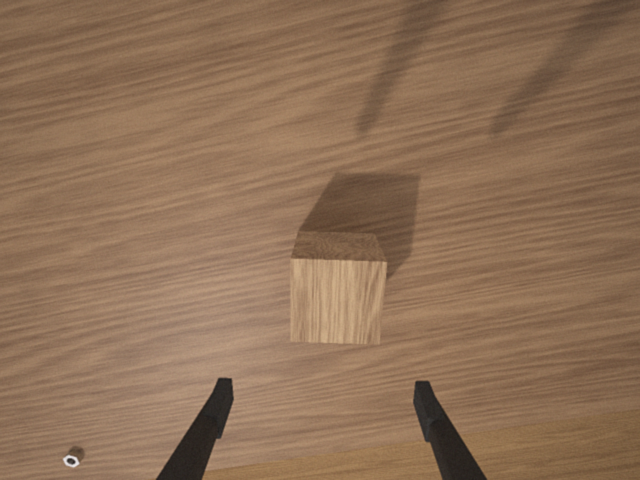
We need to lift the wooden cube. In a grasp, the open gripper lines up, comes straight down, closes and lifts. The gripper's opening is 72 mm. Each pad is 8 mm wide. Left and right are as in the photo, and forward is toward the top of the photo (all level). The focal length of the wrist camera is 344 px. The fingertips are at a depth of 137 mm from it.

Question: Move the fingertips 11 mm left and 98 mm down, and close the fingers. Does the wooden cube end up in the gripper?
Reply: No.
